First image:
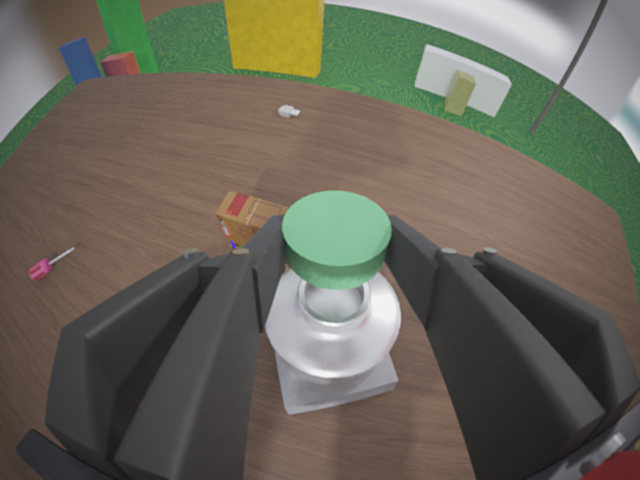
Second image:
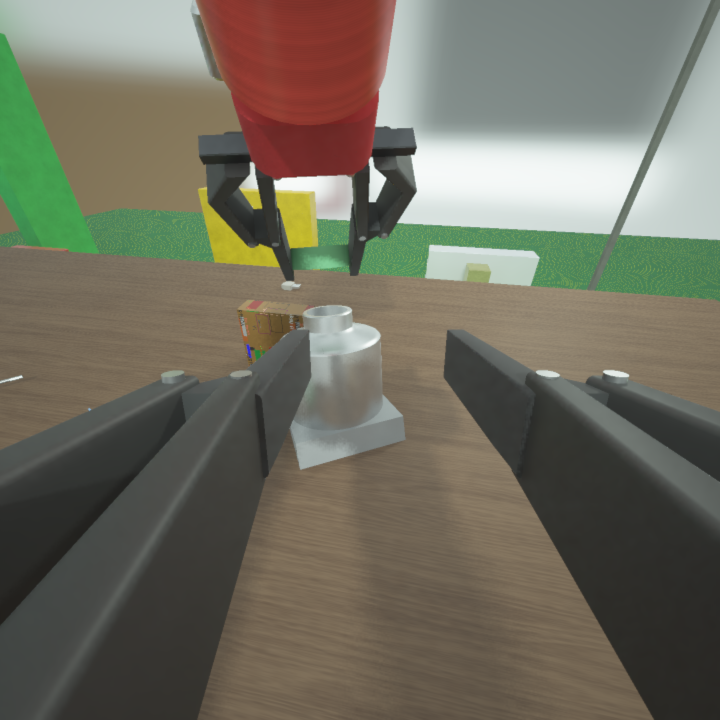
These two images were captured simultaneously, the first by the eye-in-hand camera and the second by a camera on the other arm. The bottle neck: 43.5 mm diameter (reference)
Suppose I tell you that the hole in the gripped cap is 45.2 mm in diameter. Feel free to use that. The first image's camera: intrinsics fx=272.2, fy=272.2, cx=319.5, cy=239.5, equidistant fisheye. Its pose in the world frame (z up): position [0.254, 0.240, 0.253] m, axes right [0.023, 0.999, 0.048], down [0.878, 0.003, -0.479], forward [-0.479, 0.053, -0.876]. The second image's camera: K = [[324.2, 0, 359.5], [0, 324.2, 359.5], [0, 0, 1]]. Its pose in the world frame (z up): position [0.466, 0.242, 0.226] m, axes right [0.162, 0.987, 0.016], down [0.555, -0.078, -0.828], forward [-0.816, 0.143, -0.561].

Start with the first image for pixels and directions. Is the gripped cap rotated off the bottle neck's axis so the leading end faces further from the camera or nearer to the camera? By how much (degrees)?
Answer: nearer, 3 deg

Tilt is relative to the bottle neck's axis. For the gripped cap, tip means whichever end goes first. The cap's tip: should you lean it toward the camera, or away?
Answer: away

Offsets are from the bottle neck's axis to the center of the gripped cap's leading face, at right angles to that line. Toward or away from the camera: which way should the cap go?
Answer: Toward the camera

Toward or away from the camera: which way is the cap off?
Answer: Away from the camera
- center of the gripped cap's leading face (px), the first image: (335, 248)
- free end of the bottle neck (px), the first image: (334, 291)
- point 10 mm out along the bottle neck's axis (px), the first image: (335, 282)
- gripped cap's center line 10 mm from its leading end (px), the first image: (336, 233)
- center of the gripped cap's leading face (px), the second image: (321, 267)
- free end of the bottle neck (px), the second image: (327, 310)
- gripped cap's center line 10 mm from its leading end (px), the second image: (320, 254)
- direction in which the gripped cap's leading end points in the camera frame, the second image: [0.07, 0.94, 0.33]
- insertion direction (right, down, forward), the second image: [0.06, 0.92, 0.38]
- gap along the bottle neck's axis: 36.9 mm
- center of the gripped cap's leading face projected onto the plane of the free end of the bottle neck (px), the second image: (325, 310)
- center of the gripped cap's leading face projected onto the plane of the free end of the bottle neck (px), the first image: (332, 288)
